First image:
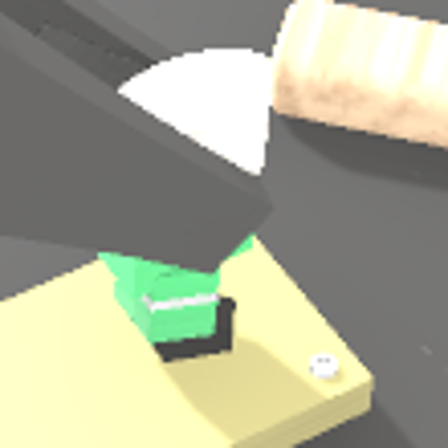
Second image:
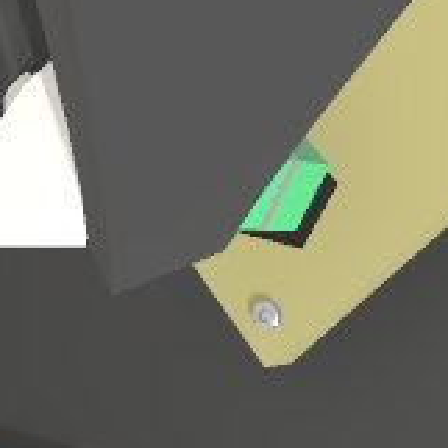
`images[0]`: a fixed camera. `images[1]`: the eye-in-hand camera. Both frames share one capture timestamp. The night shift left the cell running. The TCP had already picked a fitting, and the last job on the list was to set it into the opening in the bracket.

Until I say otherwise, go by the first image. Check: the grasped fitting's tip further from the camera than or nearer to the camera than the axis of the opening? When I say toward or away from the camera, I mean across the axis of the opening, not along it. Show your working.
The first image: leading end at [170, 306], opening at [186, 321]
The second image: leading end at [276, 174], opening at [280, 191]
Let g be the gap along the axis, d the offset away from the first image's camera, and s the offset to the right in the first image
s ≈ -2.7 mm
In the first image it looks 2.3 mm out along the axis: 0.65 g + 0.76 d = 2.3
In the second image it looks -2.3 mm across the axis (down is positive): 0.97 d + 0.26 s = -2.3
Solving: g = 5.5 mm, d = -1.6 mm
=> Nearer
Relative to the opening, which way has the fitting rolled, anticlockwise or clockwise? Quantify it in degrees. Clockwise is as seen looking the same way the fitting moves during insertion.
0°
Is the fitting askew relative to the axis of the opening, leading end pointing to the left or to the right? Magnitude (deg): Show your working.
Leading end at [170, 306]
30 mm back along its center line: [182, 173]
If it were straight, that would be at [174, 172]
The difference has a component of 8.0 px to the right
At about 6.84 px/mm, that's 8.0 / 6.84 = 1.2 mm
Its tail end leans asin(1.2 / 30) = 2° that way, so its leading end points to the left
=> 2° left
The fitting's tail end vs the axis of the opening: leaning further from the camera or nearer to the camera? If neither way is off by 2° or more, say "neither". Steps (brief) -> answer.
If it were straight, the fitting would be seen about 41° from end-on
It's seen about 41° from end-on
Its tail end leans 41 - 41 = 0°
=> neither
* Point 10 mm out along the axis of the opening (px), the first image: [188, 279]
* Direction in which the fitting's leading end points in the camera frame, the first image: [-0.08, 0.65, 0.75]
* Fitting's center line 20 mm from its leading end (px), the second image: [190, 165]
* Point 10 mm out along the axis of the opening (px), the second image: [244, 188]
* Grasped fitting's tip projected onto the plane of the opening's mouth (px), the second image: [295, 177]
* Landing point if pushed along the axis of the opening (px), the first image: [169, 329]
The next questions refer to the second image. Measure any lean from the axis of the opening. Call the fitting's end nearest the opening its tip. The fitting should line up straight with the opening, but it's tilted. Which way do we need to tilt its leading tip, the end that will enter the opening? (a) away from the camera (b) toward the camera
a
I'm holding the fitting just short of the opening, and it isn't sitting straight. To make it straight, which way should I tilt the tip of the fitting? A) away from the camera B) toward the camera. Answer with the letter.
A
